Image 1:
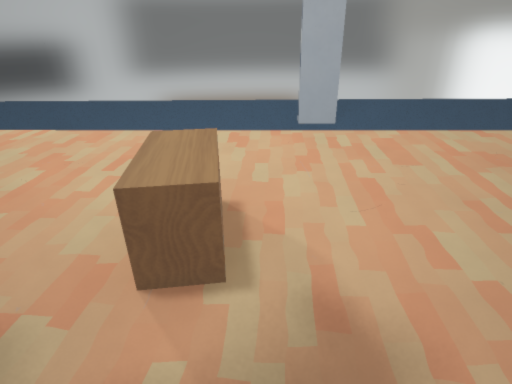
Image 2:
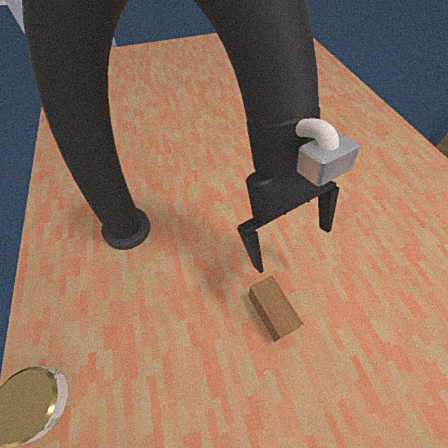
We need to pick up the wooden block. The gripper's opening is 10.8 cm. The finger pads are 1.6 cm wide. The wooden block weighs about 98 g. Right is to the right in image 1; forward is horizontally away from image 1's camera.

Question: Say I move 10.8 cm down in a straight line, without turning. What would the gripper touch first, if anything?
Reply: The wooden block
